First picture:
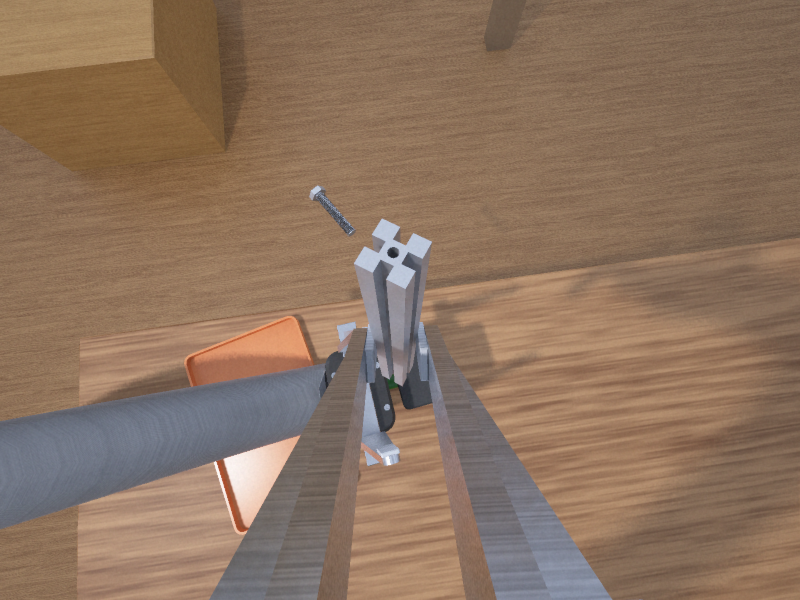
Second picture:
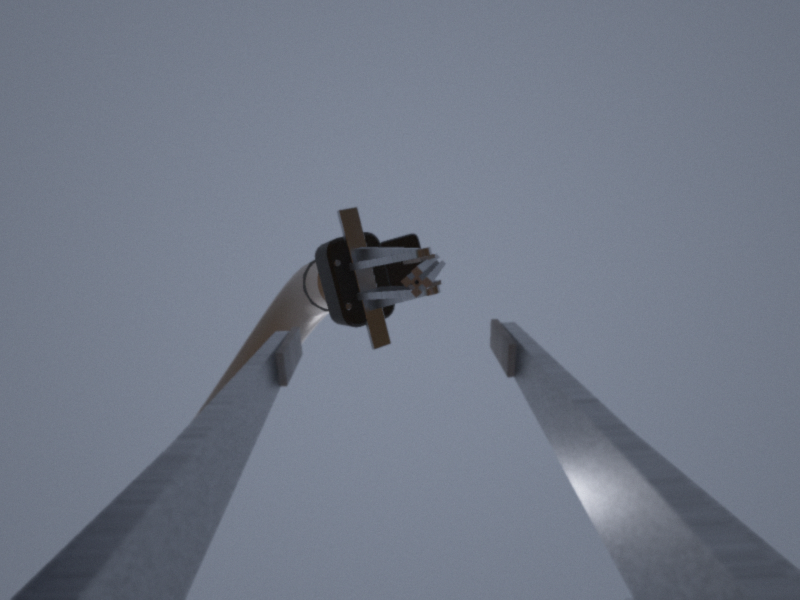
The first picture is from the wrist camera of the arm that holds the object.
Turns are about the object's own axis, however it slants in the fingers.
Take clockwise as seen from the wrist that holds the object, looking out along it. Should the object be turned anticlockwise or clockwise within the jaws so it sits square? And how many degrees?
30 degrees anticlockwise

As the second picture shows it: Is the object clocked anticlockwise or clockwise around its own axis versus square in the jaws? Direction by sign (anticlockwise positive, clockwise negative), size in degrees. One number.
30

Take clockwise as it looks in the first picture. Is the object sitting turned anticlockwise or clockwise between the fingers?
clockwise

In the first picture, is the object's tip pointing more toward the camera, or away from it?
away

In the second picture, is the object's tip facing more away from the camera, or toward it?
toward

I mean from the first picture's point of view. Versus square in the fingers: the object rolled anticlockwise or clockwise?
clockwise
